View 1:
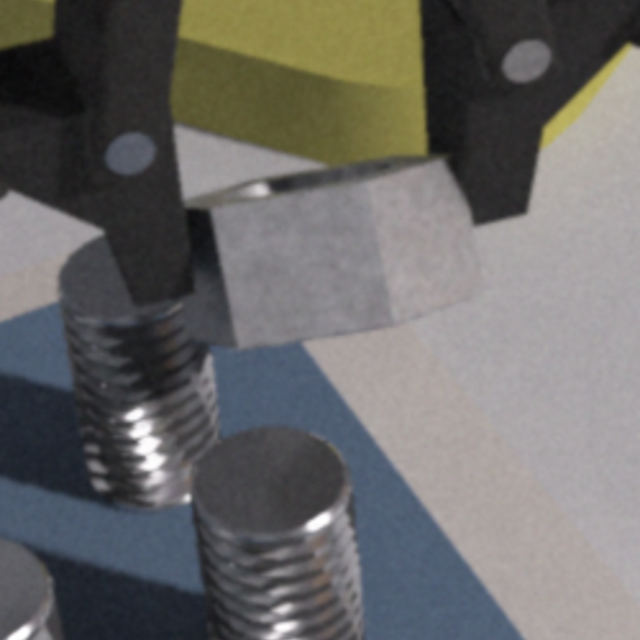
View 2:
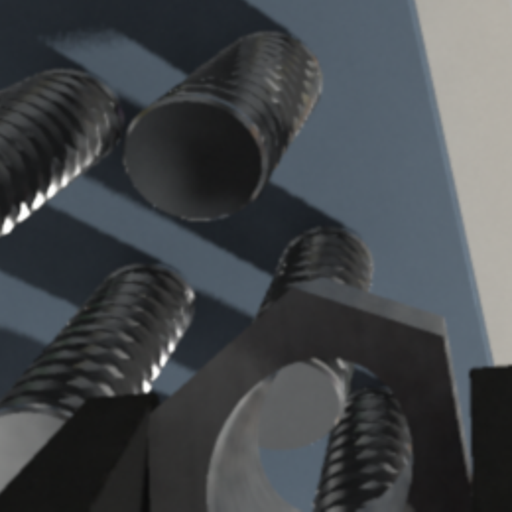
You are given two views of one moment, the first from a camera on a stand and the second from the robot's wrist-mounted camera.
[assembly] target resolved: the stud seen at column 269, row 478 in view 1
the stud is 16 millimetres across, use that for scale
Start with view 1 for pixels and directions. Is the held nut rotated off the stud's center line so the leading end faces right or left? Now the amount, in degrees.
5 deg right

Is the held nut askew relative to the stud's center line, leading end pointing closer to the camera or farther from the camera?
Closer

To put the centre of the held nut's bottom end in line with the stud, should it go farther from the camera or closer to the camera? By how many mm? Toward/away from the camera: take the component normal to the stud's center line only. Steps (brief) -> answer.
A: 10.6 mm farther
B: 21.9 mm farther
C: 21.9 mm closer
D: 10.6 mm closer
View 1: leading end at [334, 317], stud at [269, 478]
View 2: leading end at [339, 421], stud at [281, 406]
Let g be the gap along the axis, d the offset away from view 1's camera, and s the offset to the right in view 1
s ≈ 7.8 mm
In view 1 it looks 14.7 mm out along the axis: 0.71 g + 0.7 d - 0.02 s = 14.7
In view 2 it looks 0.3 mm out along the axis: 0.75 g - 0.65 d - 0.09 s = 0.3
Solving: g = 10.5 mm, d = 10.6 mm
So: D

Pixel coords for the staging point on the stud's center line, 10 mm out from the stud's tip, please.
[260, 401]

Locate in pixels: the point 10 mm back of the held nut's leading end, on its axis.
[315, 216]

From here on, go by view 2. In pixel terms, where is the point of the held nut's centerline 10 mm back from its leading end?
[320, 454]

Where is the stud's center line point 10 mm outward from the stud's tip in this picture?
[255, 485]

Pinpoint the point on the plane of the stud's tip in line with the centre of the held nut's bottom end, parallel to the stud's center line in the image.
[356, 345]

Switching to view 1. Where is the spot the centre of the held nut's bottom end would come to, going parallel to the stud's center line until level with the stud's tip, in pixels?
[341, 397]
